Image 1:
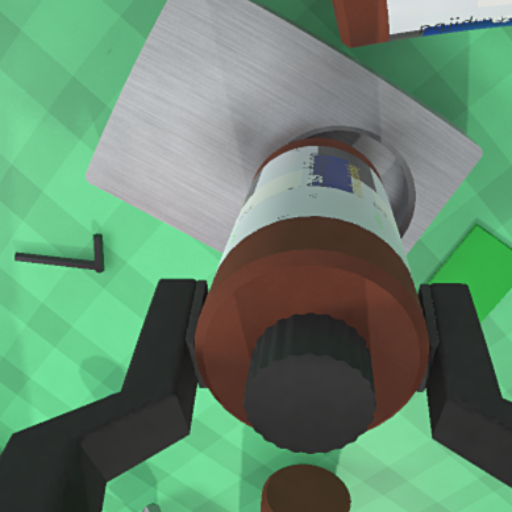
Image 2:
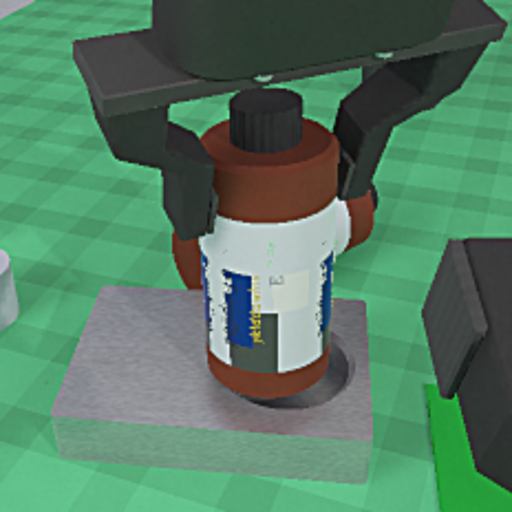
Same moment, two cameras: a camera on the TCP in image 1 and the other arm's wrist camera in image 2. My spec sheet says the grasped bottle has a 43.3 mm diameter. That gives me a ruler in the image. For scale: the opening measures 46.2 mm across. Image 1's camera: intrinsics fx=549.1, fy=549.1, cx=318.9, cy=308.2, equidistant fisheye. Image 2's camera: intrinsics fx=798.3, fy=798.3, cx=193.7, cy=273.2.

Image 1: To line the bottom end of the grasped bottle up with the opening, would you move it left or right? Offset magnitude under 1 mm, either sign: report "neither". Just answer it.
Right
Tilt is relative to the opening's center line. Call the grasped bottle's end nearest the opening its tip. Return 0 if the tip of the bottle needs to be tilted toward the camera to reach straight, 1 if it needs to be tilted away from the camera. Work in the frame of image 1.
0
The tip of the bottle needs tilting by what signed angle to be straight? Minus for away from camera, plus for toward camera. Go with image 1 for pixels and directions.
+1.8°
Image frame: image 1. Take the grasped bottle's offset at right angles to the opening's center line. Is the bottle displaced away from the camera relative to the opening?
No
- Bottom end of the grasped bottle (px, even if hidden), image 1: [317, 202]
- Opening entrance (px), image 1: [338, 201]
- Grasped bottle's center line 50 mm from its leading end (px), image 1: [314, 273]
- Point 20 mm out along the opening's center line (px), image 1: [340, 225]
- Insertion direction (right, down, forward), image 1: [0.00, -0.53, 0.85]
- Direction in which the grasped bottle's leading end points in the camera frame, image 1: [0.01, -0.51, 0.86]
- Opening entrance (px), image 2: [284, 360]
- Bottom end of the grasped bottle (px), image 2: [267, 361]
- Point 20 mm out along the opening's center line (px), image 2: [286, 317]
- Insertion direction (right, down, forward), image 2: [0.03, 0.82, 0.57]
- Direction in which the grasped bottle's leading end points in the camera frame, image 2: [0.06, 0.84, 0.55]
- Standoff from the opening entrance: 2.2 mm
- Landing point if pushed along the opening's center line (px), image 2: [267, 365]
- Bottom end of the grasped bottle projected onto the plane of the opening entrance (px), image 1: [317, 199]
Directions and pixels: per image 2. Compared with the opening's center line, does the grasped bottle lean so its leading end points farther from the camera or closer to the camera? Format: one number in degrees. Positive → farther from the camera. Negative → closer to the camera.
-1.3
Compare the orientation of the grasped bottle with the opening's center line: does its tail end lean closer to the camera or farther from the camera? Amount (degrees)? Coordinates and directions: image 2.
Farther, 1.3°
